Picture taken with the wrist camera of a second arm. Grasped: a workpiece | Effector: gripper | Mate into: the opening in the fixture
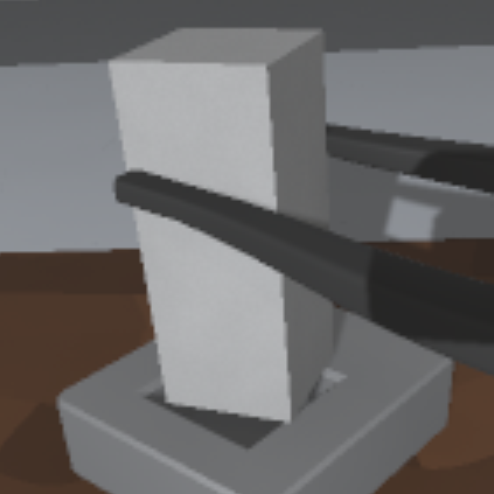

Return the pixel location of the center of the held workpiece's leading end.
(253, 378)

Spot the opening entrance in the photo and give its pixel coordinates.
(241, 384)

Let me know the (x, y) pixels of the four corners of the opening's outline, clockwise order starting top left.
(142, 391), (236, 335), (338, 376), (247, 443)

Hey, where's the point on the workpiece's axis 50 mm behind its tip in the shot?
(234, 182)

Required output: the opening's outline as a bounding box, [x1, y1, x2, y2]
[142, 335, 338, 443]

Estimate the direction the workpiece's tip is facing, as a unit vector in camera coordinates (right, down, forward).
[0.05, 0.81, 0.58]

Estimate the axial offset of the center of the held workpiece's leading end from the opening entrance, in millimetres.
1.0 mm

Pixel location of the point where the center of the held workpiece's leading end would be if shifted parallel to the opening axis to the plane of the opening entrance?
(253, 381)

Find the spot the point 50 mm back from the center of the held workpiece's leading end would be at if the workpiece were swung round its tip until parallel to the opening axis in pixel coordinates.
(241, 184)

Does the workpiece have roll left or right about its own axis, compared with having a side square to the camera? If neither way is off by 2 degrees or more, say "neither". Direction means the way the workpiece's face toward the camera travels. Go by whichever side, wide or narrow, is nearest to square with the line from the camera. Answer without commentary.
left

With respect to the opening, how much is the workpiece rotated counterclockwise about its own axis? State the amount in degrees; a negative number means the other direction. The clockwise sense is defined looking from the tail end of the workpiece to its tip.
+19

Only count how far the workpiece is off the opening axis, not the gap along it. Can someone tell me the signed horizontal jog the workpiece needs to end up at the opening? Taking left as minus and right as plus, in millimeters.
-3.1 mm

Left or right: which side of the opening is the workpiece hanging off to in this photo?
right

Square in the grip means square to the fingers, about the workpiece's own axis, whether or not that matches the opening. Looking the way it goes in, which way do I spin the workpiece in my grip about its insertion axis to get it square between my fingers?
Clockwise

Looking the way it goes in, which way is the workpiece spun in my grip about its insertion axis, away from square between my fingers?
Counterclockwise
